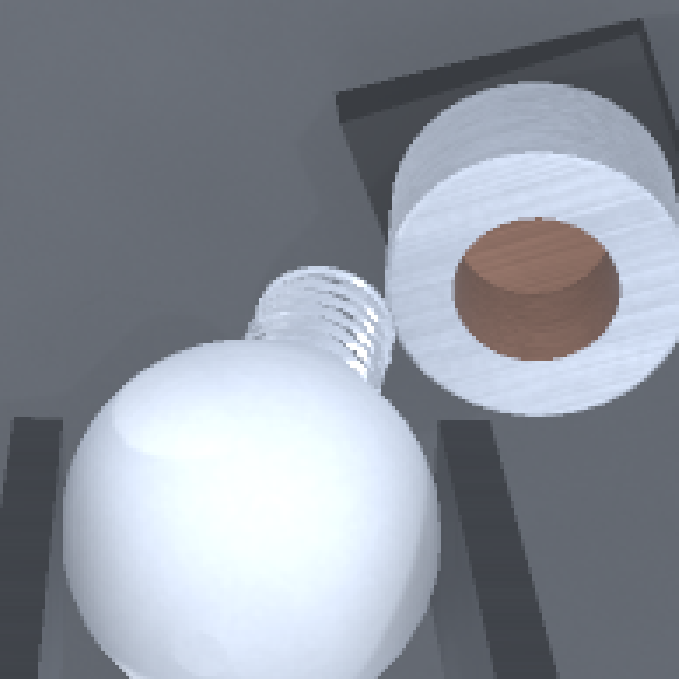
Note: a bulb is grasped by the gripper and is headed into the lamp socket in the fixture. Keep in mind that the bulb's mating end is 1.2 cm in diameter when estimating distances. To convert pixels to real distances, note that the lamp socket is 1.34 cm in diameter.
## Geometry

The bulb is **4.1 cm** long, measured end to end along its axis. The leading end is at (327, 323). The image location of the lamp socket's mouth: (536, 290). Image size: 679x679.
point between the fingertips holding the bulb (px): (247, 495)
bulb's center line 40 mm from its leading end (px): (205, 641)
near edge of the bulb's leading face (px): (327, 264)
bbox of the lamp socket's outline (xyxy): [453, 218, 620, 360]
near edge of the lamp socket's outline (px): (541, 217)
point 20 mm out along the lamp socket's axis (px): (543, 419)
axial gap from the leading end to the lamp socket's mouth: 2.3 mm
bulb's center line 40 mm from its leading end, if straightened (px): (284, 621)
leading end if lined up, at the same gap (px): (536, 303)
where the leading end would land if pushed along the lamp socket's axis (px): (329, 310)

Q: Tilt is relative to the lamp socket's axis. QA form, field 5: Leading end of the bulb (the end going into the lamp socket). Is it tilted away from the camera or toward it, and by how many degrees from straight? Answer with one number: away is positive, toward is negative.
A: -4°

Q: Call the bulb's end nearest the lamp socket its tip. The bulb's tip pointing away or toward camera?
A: toward

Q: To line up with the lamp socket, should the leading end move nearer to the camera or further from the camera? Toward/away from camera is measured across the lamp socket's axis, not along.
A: nearer

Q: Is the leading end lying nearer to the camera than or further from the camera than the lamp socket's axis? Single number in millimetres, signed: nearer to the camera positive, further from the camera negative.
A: -2.9

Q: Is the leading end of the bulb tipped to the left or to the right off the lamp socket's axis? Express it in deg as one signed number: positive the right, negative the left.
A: 8

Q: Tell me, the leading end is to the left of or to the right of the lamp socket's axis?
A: left

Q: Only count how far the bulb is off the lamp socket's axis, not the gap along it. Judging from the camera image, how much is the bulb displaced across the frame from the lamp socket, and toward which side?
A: 16.8 mm toward the left
